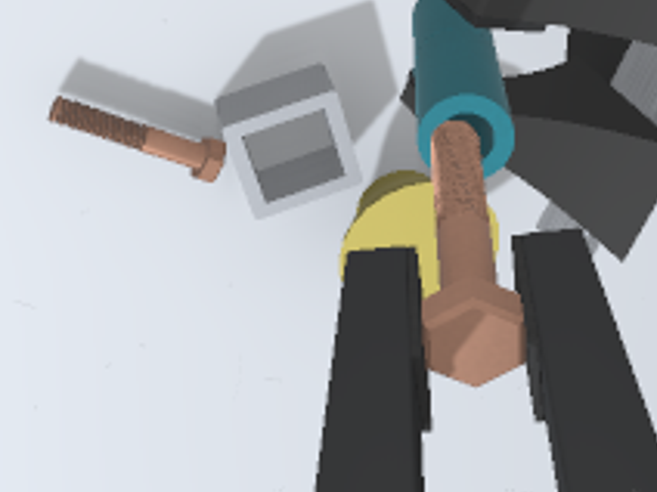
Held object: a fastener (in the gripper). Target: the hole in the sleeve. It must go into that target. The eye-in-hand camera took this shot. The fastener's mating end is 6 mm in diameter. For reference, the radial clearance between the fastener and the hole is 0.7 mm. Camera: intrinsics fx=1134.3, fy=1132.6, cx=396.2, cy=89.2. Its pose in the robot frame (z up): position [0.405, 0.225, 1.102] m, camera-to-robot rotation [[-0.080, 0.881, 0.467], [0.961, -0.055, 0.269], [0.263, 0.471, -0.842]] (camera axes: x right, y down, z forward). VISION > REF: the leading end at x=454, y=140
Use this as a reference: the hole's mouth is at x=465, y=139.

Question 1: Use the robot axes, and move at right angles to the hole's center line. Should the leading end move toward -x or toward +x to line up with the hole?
+x
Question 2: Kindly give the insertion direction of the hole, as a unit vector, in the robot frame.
[0.09, 0.27, -0.96]
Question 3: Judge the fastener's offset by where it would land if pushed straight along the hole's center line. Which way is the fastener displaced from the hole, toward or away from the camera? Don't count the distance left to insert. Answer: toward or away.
toward
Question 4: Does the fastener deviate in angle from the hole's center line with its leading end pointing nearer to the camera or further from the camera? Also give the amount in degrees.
5 degrees nearer
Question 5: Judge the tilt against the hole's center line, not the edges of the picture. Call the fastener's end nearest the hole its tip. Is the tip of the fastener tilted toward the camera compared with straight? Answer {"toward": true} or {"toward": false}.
{"toward": true}
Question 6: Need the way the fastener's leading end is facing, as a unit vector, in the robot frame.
[0.00, 0.26, -0.97]
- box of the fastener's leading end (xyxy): [430, 119, 478, 160]
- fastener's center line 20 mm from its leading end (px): x=463, y=236
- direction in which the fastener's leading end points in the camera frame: [-0.01, -0.47, 0.88]
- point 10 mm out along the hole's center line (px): x=470, y=175
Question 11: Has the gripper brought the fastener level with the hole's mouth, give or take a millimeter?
no
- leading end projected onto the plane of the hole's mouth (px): x=451, y=116
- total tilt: 5 degrees
